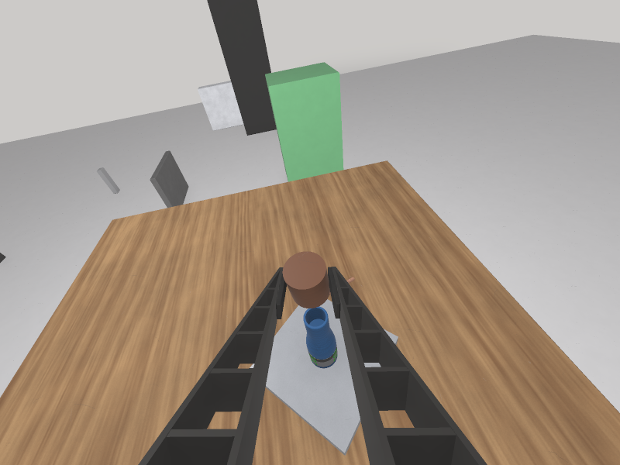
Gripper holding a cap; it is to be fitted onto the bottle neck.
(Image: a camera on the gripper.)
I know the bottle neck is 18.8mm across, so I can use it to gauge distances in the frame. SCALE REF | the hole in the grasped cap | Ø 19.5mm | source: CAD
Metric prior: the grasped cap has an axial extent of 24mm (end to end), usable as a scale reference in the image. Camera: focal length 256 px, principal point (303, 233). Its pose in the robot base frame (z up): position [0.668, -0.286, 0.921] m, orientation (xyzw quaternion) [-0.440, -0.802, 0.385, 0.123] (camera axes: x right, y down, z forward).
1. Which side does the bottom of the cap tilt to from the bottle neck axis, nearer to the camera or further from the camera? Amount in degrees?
7° further

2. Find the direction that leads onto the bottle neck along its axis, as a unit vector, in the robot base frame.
[0.00, 0.00, -1.00]

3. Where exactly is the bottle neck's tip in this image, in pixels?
(315, 316)

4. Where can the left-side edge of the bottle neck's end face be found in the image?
(303, 319)

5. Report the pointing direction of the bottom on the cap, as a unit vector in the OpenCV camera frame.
[0.17, 0.63, 0.76]

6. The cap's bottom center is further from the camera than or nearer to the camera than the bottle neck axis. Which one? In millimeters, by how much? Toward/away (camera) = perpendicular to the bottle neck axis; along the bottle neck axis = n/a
5.8 mm nearer

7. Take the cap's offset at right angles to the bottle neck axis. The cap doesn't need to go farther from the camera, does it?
Yes, it does.

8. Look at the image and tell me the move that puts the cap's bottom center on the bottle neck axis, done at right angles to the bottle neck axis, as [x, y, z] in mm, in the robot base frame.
[-3.6, -4.6, 0.0]

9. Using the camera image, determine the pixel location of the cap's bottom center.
(310, 290)

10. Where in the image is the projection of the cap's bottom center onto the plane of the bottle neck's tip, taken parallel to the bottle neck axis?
(318, 323)

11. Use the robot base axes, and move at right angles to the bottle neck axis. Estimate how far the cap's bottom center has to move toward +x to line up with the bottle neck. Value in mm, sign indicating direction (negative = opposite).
-3.6

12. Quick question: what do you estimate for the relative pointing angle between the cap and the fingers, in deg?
55

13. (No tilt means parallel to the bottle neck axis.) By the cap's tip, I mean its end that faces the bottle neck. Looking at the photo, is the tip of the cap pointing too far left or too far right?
It's pointing too far right.

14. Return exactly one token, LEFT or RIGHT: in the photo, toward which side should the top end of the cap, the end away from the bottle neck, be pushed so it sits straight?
RIGHT

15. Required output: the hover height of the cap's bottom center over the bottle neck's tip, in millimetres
42.9

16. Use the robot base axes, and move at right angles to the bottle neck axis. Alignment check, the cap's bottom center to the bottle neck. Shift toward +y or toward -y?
-y
